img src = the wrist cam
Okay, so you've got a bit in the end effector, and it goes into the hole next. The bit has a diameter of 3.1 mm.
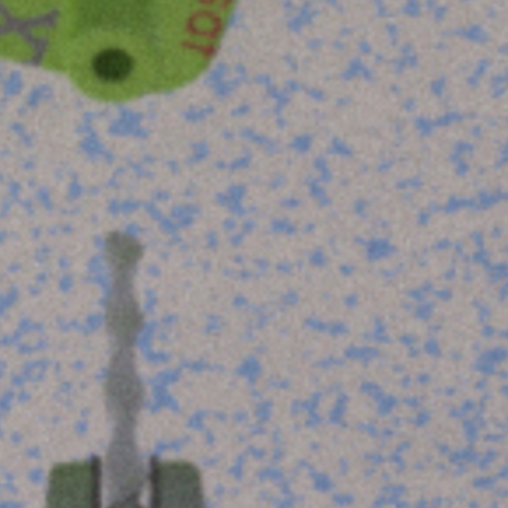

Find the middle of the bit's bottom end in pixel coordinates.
x=124, y=240

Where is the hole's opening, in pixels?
x=113, y=66

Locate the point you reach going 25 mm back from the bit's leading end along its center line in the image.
x=125, y=484

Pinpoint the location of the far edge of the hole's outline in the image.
x=113, y=84

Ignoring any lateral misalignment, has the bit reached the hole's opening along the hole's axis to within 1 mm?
no

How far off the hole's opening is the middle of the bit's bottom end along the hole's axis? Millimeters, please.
9.2 mm

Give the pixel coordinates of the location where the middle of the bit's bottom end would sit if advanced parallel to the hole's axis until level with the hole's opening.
x=123, y=165

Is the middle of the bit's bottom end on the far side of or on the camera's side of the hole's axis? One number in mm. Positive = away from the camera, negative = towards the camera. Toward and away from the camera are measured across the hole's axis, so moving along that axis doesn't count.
9.4

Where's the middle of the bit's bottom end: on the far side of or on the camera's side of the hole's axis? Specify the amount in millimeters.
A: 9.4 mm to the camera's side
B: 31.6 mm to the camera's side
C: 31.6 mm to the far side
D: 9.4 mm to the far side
D
